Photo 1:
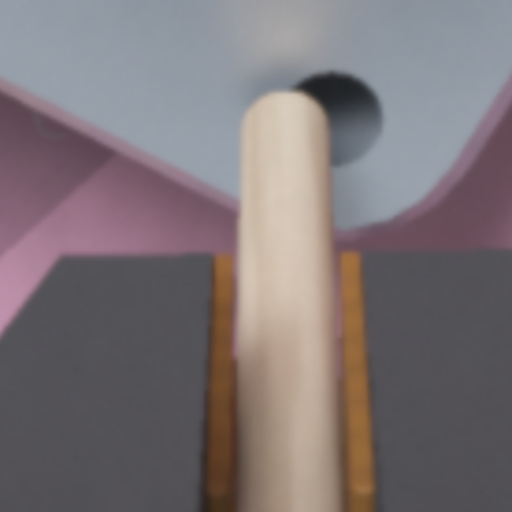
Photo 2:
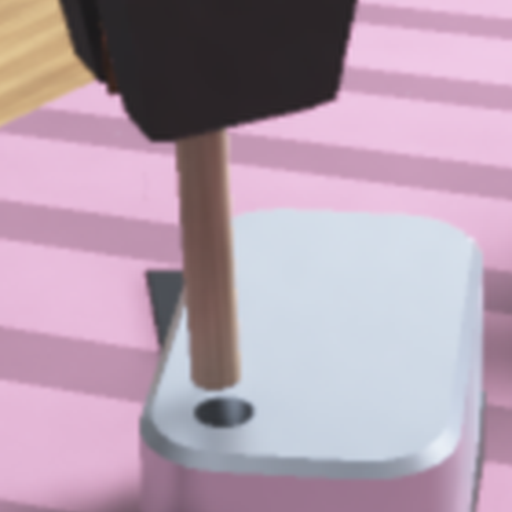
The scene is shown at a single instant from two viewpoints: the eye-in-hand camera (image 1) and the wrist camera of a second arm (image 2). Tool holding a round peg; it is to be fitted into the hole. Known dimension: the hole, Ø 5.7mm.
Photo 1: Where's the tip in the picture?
(285, 131)
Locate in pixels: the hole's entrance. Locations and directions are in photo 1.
(331, 119)
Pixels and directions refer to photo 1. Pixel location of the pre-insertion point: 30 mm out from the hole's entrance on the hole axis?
(333, 378)
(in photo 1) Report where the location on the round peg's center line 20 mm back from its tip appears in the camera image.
(287, 313)
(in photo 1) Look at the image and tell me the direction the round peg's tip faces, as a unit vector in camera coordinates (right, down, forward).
[0.01, -0.46, 0.89]
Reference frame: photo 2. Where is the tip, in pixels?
(216, 377)
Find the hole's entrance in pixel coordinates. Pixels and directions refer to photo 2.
(224, 412)
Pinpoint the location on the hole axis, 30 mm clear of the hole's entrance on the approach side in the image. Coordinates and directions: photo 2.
(218, 115)
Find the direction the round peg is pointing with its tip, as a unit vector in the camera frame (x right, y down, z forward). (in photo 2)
[0.03, 0.90, 0.44]
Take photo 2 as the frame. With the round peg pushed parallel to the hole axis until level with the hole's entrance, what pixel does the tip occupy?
(216, 398)
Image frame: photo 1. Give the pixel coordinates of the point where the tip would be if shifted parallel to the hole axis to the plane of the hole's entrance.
(285, 115)
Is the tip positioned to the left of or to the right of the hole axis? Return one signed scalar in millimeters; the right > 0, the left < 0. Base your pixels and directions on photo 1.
-3
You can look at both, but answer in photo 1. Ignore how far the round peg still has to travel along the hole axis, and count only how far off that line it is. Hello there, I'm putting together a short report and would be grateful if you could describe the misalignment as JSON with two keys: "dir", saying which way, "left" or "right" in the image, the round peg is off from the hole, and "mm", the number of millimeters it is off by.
{"dir": "left", "mm": 3}
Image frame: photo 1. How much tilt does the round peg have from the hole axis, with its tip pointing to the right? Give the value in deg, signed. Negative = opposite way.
-1
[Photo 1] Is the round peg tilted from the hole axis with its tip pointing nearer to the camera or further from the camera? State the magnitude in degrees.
3° nearer
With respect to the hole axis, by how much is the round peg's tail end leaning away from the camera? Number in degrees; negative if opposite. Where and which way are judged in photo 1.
3
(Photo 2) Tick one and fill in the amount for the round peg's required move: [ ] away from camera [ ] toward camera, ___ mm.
Toward camera, 2 mm
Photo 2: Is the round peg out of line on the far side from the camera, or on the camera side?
On the far side from the camera, 2 mm.
